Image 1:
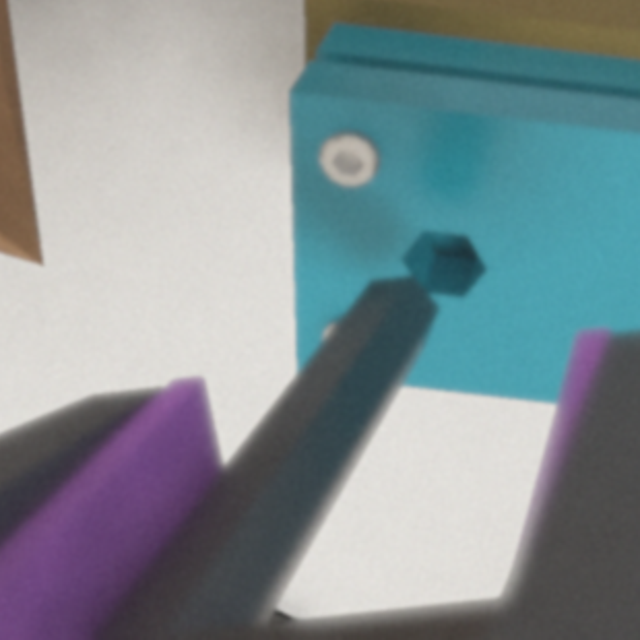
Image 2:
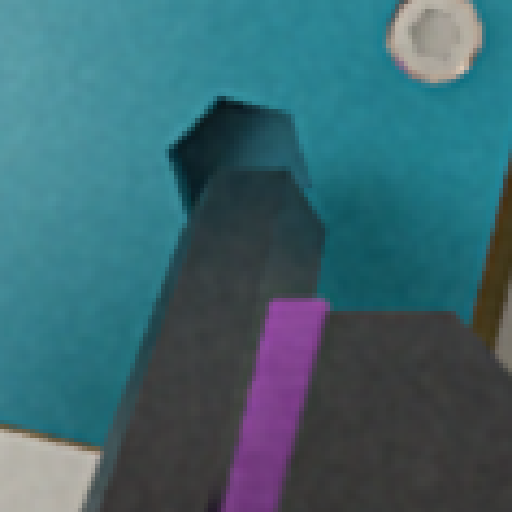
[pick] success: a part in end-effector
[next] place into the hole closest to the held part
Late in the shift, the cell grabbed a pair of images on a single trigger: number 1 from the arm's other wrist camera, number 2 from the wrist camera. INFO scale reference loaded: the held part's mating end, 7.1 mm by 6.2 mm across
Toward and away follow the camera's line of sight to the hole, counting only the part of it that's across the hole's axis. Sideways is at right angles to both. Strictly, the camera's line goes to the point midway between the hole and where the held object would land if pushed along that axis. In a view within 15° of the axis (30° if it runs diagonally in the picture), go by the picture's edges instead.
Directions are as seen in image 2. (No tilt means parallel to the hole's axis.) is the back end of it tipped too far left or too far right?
left
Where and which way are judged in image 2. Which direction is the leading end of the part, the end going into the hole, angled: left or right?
right
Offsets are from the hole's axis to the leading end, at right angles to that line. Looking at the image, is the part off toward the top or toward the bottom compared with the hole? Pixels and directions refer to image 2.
It's off toward the bottom of the image.
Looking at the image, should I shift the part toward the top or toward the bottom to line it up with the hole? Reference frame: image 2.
Shift it toward the top of the image.
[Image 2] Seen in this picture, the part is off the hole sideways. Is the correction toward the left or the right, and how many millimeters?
Toward the left, 1.2 mm
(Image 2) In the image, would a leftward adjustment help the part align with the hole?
Yes
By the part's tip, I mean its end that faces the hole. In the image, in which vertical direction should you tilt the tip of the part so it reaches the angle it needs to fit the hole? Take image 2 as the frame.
Down
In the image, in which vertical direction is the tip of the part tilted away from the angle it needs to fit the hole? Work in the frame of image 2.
Up
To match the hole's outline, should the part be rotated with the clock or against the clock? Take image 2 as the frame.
with
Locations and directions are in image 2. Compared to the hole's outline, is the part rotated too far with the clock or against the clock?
against
